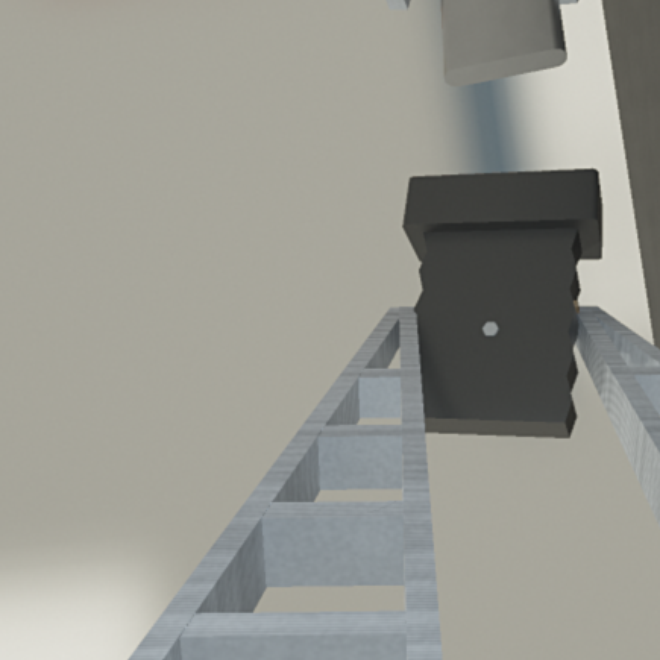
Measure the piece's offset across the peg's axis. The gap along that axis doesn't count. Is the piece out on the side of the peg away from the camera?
No

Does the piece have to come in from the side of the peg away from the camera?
No

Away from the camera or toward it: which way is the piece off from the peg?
toward

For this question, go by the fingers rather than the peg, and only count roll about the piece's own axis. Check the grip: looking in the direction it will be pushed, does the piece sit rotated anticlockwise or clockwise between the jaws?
It sits rotated anticlockwise between the jaws.

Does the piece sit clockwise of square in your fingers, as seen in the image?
No

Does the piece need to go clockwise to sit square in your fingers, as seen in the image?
Yes

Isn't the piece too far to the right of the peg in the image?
No

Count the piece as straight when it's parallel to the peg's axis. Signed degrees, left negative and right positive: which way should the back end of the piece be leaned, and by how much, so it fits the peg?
+8°
